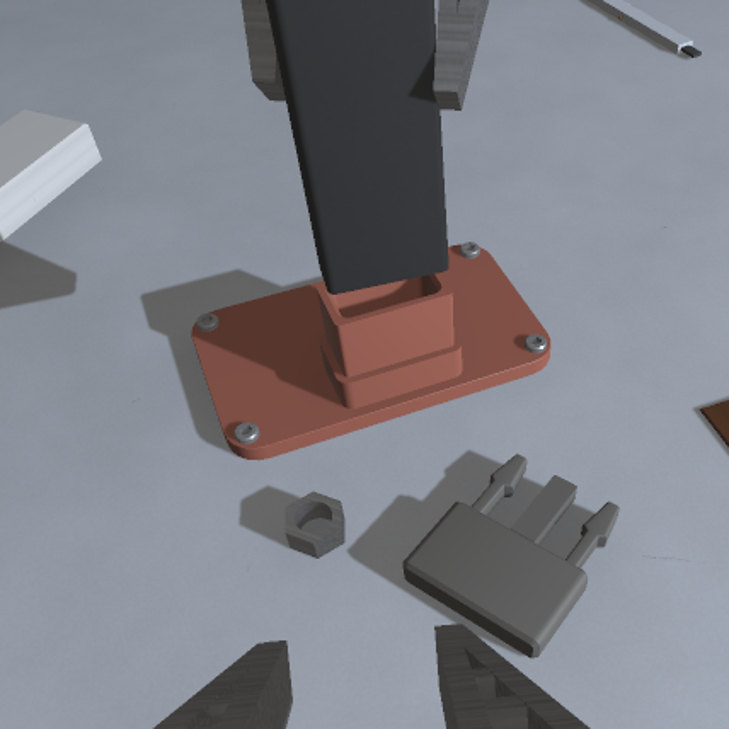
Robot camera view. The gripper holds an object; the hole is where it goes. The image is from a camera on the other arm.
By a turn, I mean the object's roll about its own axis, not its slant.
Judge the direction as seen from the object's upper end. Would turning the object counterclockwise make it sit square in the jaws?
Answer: no
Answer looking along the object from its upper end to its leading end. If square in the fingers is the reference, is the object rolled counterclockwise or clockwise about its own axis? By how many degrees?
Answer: counterclockwise, 23°
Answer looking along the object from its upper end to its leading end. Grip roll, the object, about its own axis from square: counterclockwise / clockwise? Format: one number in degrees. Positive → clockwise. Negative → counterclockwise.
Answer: -23
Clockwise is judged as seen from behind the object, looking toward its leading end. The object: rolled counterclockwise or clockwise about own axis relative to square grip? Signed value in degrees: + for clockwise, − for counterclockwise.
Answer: -23
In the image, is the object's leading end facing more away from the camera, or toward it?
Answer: away
